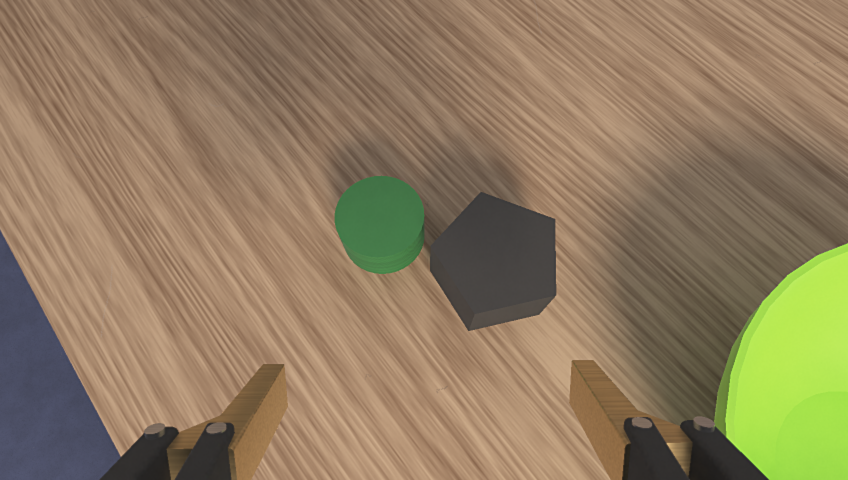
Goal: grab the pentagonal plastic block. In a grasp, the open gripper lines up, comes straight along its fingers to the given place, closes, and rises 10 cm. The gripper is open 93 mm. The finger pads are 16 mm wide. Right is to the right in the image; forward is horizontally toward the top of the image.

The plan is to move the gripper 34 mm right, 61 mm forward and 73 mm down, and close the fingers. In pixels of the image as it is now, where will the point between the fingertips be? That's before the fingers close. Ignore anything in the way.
(494, 274)

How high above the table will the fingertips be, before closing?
21 mm

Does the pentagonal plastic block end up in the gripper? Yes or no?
Yes
